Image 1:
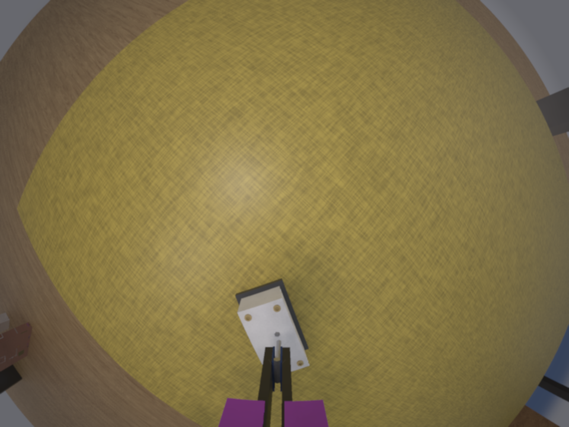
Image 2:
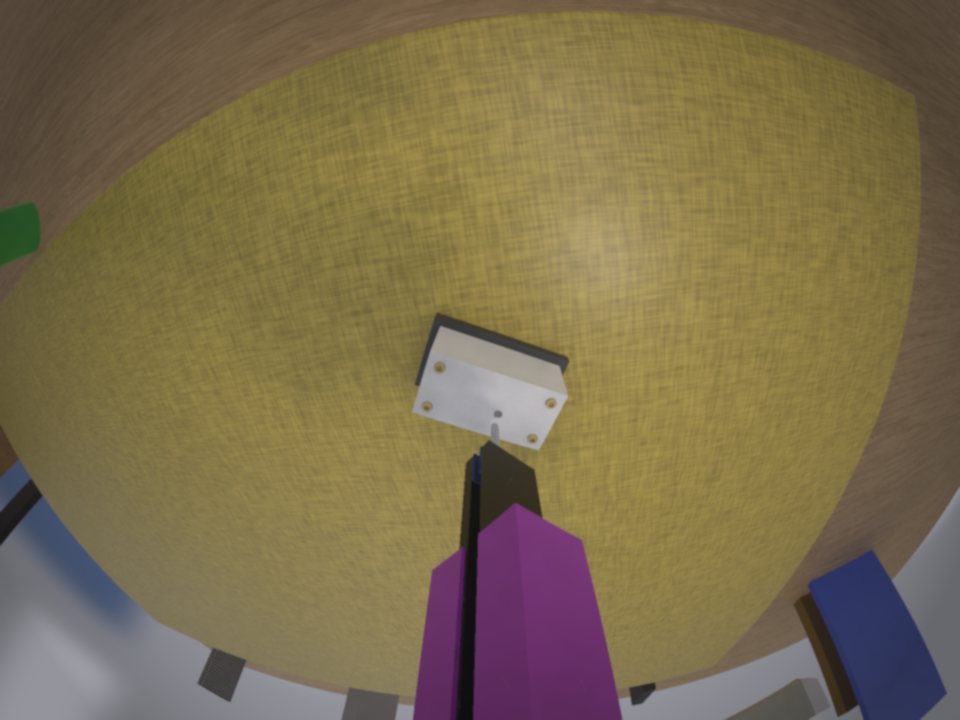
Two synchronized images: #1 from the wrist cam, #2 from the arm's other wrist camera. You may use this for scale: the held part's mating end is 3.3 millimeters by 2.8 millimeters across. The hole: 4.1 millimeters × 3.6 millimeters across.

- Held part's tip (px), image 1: [278, 341]
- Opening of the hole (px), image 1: [277, 334]
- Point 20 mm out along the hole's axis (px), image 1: [279, 349]
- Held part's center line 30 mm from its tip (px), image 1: [277, 369]
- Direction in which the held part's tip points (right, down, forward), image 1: [0.00, 0.00, 1.00]
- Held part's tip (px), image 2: [494, 425]
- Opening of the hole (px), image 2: [497, 414]
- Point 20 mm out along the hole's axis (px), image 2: [497, 443]
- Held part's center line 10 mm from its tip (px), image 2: [495, 439]
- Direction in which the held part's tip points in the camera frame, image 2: [0.02, -0.38, 0.93]
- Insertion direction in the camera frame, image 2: [0.05, -0.45, 0.89]
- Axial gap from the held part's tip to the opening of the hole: 8.3 mm
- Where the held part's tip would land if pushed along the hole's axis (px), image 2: [495, 414]
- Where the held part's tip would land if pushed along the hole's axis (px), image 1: [278, 335]
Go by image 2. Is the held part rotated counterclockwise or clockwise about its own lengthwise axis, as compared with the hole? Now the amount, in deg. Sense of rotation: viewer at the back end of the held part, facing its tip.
Unclear from this view: probably between 52° clockwise and 14° clockwise. A closer look or another angle would help.
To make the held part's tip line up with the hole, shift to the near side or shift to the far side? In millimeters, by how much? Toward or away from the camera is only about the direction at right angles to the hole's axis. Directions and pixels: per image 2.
Far side, 0.1 mm
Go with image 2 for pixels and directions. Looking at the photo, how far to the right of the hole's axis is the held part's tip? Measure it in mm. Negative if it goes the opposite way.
-1.1
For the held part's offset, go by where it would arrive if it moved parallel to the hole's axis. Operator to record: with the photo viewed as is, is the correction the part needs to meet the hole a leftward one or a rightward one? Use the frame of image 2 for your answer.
Rightward
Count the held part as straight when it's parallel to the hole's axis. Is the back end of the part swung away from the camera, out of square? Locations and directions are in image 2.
No
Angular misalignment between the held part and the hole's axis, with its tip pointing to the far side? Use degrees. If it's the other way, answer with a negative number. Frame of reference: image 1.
-1
